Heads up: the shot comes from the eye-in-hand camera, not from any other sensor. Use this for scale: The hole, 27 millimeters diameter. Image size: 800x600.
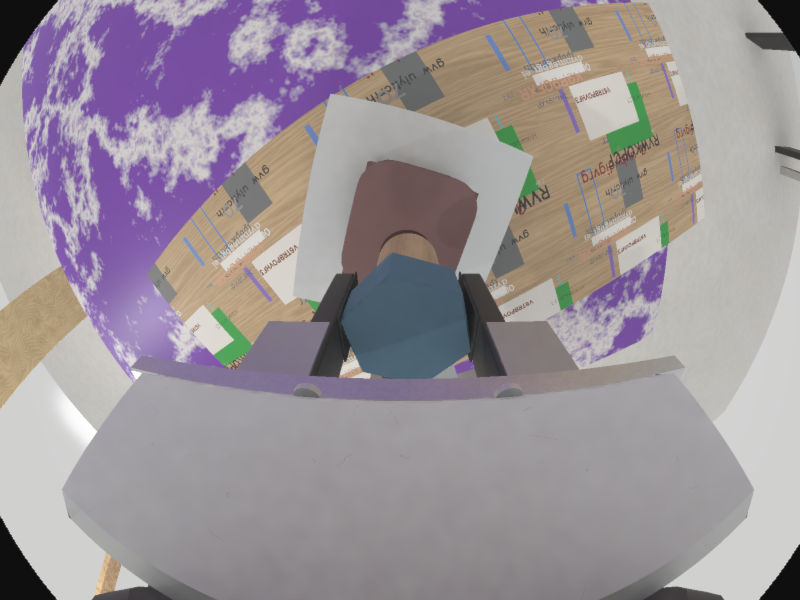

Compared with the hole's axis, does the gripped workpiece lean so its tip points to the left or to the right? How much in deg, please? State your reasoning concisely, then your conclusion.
Tip at [408, 259]
50 mm back along its center line: [408, 318]
If it were straight, that would be at [416, 318]
The difference has a component of 8.3 px to the left
At about 3.31 px/mm, that's 8.3 / 3.31 = 2.5 mm
Its back end leans asin(2.5 / 50) = 3° that way, so its tip points to the right
=> Right, 3°
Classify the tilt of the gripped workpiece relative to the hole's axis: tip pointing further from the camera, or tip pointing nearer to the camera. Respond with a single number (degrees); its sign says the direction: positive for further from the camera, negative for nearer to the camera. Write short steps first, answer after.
Tip at [408, 259]
50 mm back along its center line: [408, 318]
If it were straight, that would be at [416, 318]
The difference has a component of 1.3 px nearer to the camera
At about 2.78 px/mm, that's 1.3 / 2.78 = 0.5 mm
Its back end leans asin(0.5 / 50) = 1° that way, so its tip points further from the camera
=> +1
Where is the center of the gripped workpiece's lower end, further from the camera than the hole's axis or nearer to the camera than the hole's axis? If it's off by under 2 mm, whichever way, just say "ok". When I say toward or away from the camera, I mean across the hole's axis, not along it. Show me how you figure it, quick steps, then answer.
Tip at [408, 259], hole at [406, 255]
Gap along the axis ≈ 14.5 mm
Pushed straight in, it lands at [406, 249]
Its miss has a component of 5.8 px nearer to the camera
Scale that way ≈ 1.85 px/mm
Offset = 5.8 / 1.85 = 3.1 mm
=> Nearer
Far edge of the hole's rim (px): [409, 278]
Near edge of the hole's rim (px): [402, 230]
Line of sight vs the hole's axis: 20°
